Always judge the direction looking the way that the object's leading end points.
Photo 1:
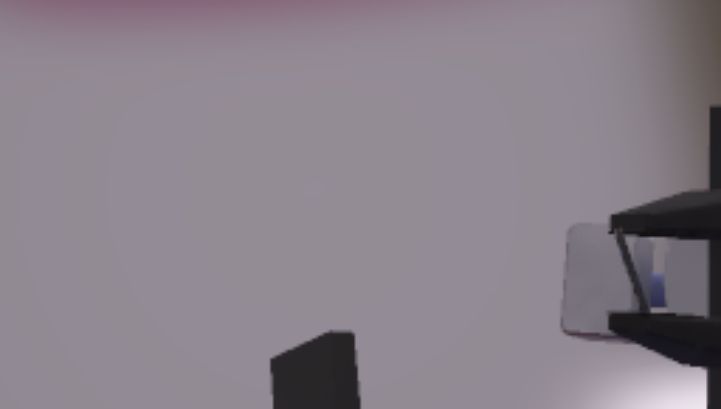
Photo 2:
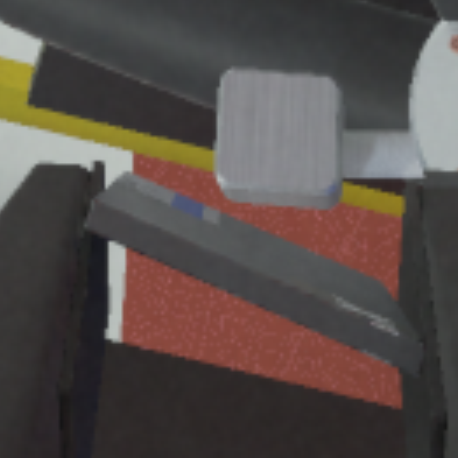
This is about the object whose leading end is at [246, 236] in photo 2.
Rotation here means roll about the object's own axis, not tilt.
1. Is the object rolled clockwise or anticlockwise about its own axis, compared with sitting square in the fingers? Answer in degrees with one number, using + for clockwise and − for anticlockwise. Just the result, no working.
19
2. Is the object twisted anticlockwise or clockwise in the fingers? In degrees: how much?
clockwise, 19°
